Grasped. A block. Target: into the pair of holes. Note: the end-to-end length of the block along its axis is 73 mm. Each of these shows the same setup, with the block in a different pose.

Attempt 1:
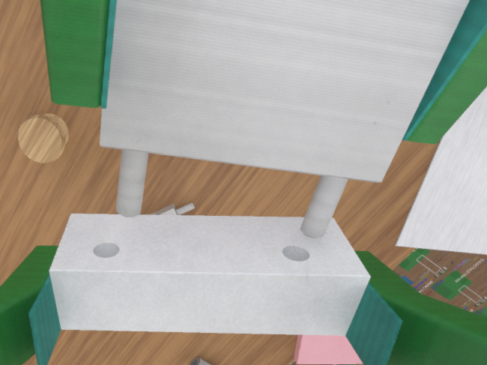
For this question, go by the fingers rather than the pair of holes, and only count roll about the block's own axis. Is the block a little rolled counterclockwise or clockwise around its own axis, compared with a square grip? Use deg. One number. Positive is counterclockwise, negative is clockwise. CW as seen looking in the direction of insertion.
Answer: -8
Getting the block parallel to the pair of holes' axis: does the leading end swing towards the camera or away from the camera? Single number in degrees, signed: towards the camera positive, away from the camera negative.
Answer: -5
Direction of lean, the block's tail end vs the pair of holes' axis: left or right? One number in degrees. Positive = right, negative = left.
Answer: 7
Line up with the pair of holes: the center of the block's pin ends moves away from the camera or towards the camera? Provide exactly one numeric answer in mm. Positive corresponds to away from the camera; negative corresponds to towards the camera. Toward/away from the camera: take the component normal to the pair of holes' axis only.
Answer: -5.1

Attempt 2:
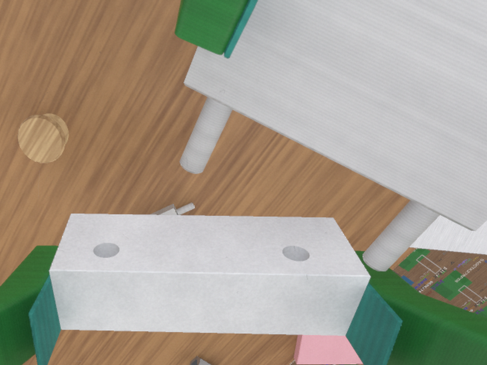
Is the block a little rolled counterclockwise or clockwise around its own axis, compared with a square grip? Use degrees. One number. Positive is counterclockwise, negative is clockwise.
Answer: -20
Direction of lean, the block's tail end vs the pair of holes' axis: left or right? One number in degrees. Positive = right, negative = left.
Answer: 20

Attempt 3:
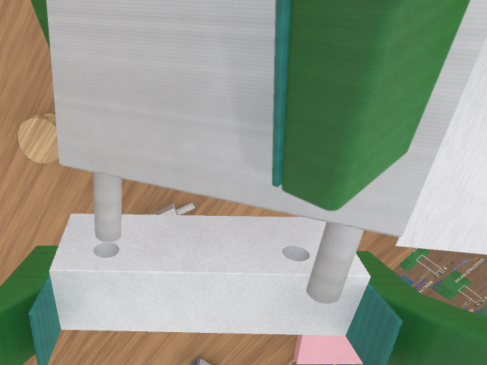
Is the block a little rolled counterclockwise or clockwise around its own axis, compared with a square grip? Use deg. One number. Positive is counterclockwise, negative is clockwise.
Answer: 26
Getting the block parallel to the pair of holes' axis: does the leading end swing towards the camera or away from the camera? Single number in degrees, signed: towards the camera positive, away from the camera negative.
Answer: -6
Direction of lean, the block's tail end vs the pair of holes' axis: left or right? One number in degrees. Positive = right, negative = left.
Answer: 2
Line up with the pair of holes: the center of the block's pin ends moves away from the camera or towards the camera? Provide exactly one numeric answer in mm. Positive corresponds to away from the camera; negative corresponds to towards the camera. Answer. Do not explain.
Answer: 13.2

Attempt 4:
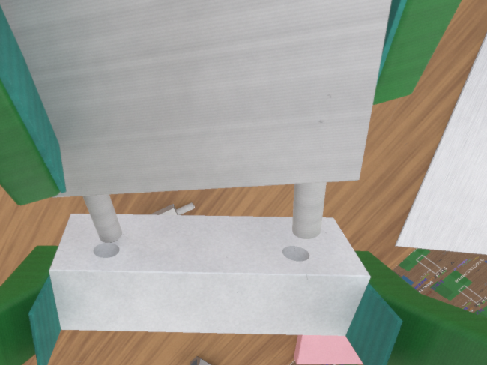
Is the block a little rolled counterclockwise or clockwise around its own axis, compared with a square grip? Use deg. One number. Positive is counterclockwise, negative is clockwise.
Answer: -22
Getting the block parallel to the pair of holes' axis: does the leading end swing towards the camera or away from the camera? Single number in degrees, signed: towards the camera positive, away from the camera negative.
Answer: 9
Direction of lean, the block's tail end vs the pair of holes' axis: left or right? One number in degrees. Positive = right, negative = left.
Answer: -11
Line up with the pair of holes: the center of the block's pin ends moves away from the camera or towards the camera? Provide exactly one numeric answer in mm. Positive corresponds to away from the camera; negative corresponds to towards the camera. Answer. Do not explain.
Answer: 0.0

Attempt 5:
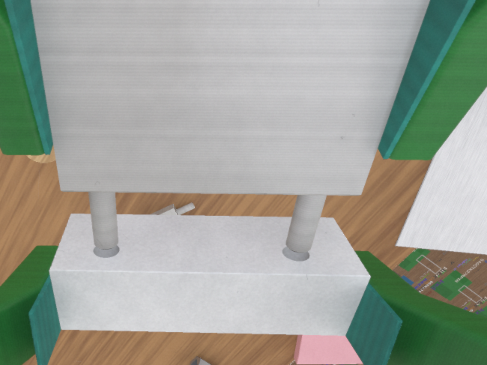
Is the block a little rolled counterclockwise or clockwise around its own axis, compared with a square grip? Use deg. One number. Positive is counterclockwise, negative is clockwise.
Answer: 0
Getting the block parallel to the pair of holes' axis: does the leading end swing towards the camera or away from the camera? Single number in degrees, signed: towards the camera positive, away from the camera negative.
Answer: 0
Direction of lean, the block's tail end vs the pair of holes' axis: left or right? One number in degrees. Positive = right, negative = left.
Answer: 0
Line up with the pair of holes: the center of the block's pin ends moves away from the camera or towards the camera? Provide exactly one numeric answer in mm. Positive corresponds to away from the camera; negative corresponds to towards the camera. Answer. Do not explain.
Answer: -0.1

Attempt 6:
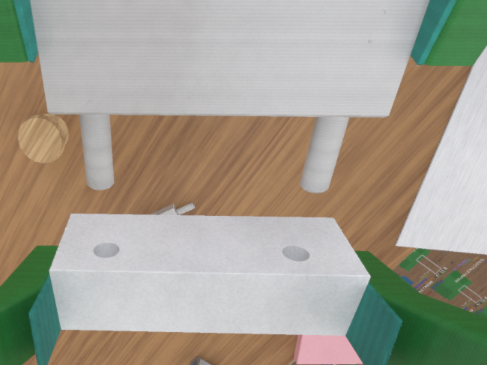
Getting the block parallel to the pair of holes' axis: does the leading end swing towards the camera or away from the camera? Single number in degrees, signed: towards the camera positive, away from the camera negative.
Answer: 0
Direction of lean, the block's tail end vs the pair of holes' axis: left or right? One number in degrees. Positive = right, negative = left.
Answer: 0
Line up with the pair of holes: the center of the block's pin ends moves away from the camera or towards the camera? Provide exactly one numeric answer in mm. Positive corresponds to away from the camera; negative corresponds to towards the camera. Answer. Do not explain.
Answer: 0.0

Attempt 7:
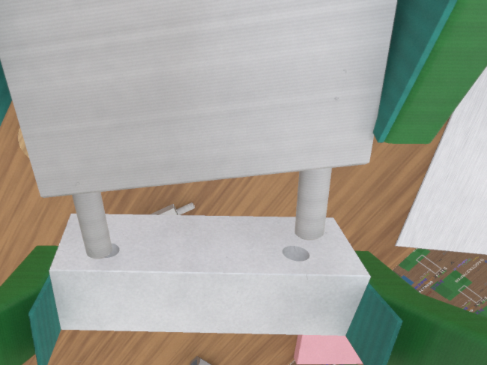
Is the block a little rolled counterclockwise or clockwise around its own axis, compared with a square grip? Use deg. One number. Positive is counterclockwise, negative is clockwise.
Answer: 0
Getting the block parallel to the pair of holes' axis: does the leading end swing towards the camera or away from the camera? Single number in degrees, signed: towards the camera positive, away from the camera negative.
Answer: -4
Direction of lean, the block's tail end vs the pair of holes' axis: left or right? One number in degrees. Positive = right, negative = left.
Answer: -8
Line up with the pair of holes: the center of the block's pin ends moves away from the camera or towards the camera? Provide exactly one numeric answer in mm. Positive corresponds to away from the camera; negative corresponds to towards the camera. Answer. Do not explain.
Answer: 6.1

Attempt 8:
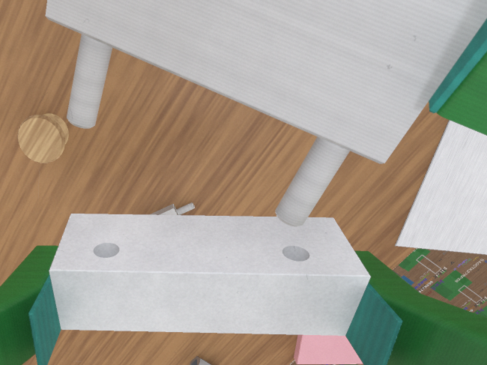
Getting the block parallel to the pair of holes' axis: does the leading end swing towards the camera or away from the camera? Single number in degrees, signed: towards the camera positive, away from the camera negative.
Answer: -2
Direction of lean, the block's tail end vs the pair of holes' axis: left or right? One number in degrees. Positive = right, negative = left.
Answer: 17
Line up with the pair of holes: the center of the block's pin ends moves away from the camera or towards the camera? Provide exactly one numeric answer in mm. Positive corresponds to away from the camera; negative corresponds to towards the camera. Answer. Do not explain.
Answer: 4.8
